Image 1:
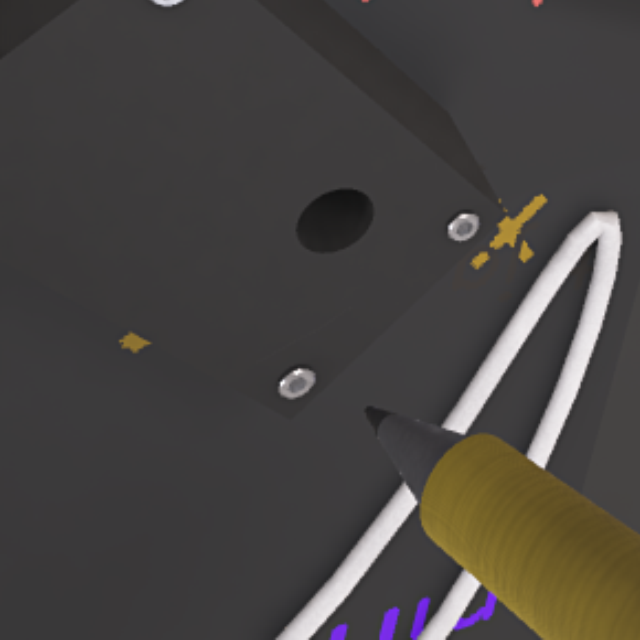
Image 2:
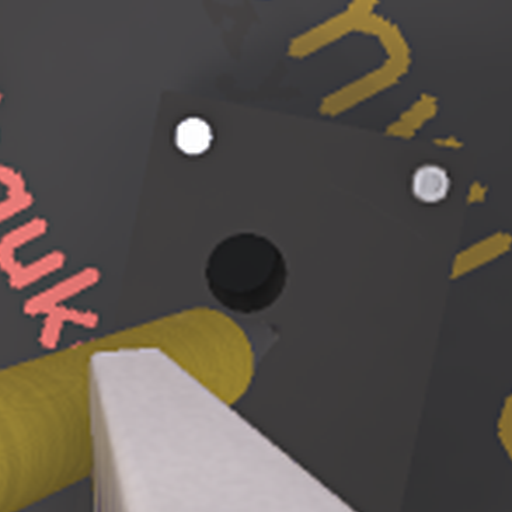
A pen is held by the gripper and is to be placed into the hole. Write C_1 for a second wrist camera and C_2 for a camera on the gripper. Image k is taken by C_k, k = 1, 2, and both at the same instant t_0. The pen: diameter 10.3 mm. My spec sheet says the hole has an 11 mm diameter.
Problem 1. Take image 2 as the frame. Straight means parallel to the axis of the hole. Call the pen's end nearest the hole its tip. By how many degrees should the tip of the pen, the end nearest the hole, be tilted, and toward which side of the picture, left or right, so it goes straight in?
21.7° to the left
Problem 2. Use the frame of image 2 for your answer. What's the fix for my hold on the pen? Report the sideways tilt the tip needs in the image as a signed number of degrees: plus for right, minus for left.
-21.7°
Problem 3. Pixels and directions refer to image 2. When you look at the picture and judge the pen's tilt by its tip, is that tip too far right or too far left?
The tip is too far right.
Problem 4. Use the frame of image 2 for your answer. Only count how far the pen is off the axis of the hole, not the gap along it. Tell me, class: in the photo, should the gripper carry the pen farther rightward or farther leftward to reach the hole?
It should carry it farther leftward.
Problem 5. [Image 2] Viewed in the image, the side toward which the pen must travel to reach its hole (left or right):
Left
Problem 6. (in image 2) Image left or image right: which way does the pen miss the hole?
Image right
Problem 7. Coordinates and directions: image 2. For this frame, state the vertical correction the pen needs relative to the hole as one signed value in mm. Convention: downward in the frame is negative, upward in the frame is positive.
+3 mm
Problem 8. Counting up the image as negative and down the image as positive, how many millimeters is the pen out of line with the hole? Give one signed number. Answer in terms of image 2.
+3 mm
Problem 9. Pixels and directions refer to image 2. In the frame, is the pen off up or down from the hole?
down
